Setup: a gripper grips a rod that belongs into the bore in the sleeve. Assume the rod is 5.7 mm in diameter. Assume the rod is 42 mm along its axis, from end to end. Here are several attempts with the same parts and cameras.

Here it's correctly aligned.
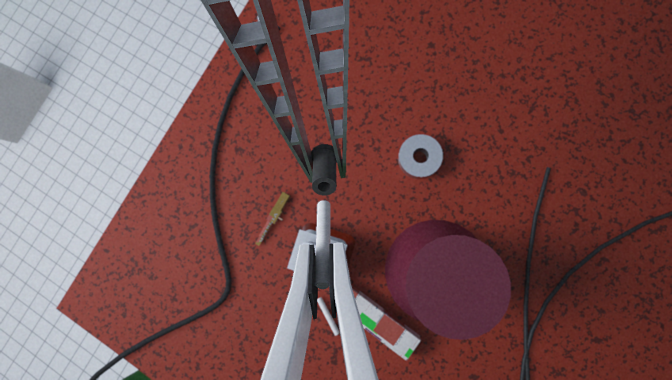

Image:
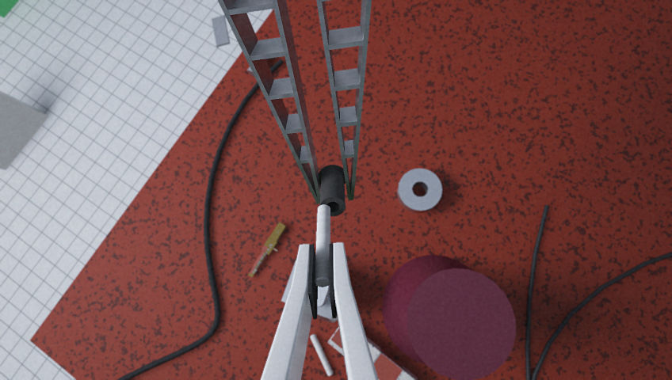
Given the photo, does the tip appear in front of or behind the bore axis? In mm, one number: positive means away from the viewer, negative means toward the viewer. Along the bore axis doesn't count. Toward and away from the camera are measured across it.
0.3
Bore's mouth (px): [332, 207]
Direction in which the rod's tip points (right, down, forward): [-0.02, -0.61, 0.79]

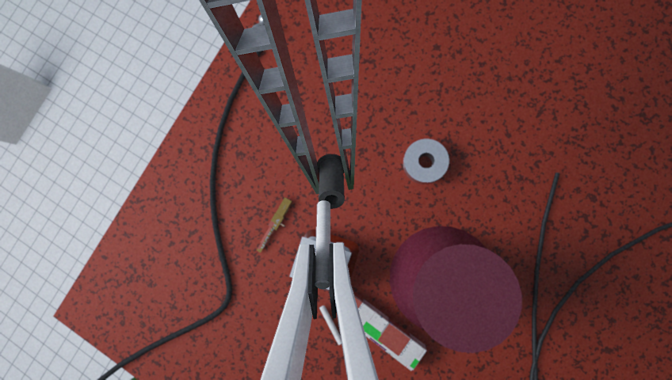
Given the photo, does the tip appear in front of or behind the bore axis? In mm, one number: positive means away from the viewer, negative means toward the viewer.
2.5
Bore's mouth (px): [331, 199]
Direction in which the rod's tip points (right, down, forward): [-0.02, -0.69, 0.72]

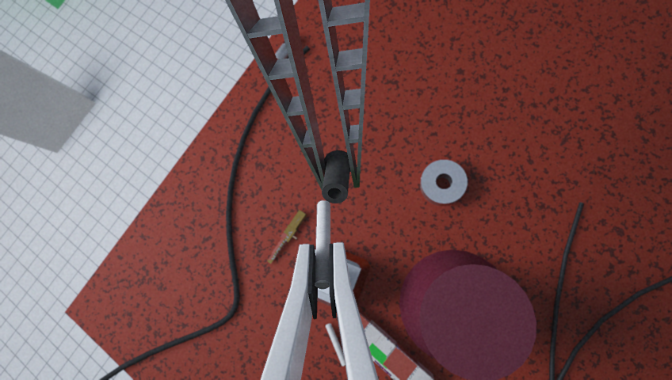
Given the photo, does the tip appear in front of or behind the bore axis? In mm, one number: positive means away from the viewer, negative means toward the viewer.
6.2
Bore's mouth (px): [334, 193]
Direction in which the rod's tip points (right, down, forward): [-0.02, -0.69, 0.72]
